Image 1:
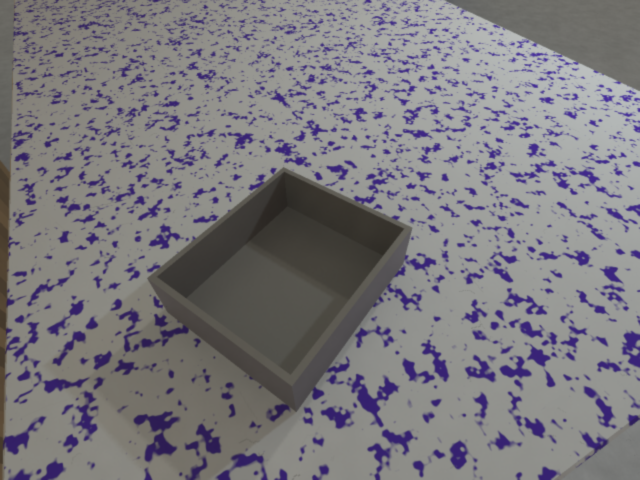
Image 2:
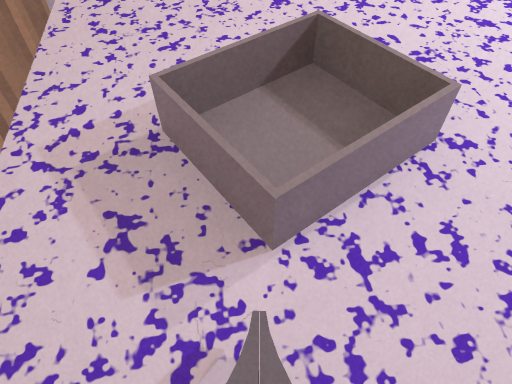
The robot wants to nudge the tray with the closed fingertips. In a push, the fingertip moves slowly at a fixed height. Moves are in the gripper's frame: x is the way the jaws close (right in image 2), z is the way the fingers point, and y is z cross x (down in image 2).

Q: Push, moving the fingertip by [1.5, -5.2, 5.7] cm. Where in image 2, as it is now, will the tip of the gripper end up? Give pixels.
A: [287, 173]

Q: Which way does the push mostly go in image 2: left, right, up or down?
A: up

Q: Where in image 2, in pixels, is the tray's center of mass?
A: [298, 118]

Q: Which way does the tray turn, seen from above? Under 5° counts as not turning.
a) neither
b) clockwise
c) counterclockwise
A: a
